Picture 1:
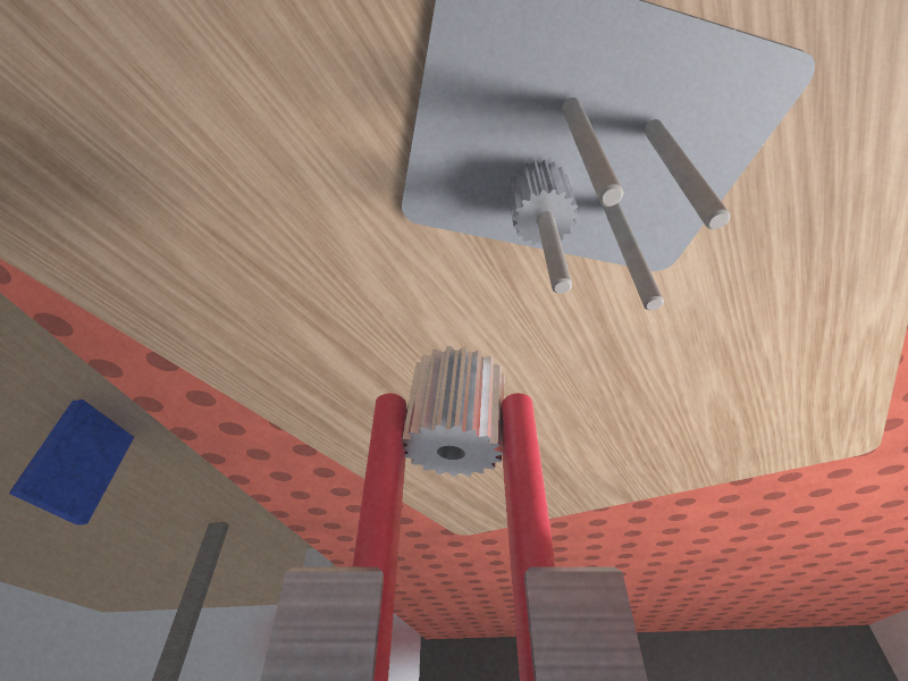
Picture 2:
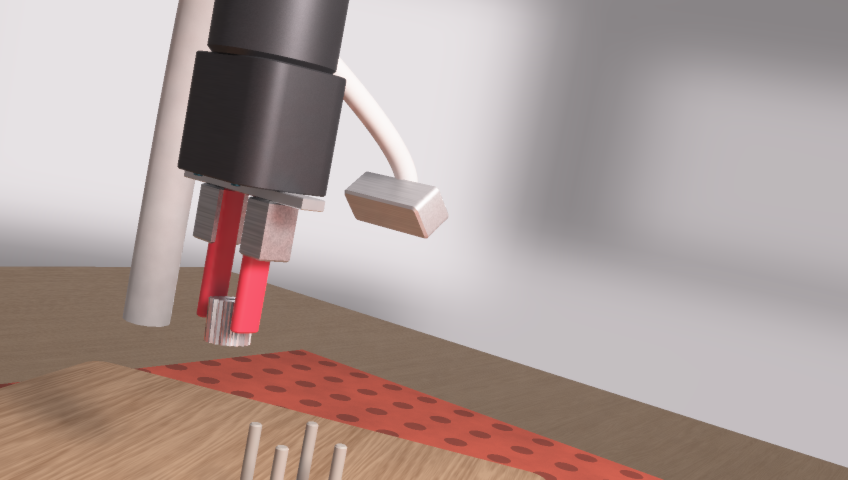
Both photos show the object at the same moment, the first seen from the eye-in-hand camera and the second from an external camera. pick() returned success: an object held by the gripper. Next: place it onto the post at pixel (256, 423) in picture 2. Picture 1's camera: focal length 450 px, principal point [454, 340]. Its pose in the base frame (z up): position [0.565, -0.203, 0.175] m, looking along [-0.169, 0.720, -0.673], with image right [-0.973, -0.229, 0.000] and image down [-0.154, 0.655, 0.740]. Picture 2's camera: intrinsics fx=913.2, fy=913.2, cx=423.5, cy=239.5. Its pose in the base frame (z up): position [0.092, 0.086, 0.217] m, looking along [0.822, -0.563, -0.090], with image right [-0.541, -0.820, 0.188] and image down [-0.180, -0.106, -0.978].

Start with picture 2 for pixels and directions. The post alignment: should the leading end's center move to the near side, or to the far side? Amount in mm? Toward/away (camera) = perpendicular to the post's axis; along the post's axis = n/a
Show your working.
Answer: Picture 2: leading end at [227, 342], post at [256, 423]
Picture 1: leading end at [459, 375], post at [562, 287]
Let g be the gap along the axis, d the offset away from picture 2's camera, and s the offset to the right in picture 2
s ≈ -22.2 mm
In picture 2 it looks 39.8 mm out along the axis: 0.95 g + 0.31 d + 0.01 s = 39.8
In picture 1 it looks 16.1 mm out along the axis: 0.68 g - 0.62 d - 0.39 s = 16.1
Solving: g = 33.9 mm, d = 25.2 mm
=> 25.2 mm to the near side
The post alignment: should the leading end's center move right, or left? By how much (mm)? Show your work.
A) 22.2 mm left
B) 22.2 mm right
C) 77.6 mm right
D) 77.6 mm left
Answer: Leading end at [227, 342], post at [256, 423]
Gap along the axis ≈ 33.9 mm
Pushed straight on, it lands at [216, 403]
Its miss has a component of 42.6 px left
Scale that way ≈ 1.92 px/mm
Offset = 42.6 / 1.92 = 22.2 mm
=> B
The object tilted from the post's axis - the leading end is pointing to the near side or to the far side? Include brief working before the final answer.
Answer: If it were straight, the object would be seen about 77° from end-on
It's seen about 81° from end-on
Its tail end leans 81 - 77 = 4° to the far side, so its leading end points to the near side
=> near side
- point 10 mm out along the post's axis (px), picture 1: [567, 309]
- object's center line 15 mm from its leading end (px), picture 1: [454, 423]
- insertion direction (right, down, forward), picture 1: [0.00, -0.74, 0.67]
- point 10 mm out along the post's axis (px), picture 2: [259, 404]
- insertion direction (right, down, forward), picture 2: [-0.19, 0.98, 0.09]
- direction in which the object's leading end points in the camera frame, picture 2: [-0.12, 0.99, 0.03]
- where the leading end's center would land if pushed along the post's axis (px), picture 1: [458, 292]
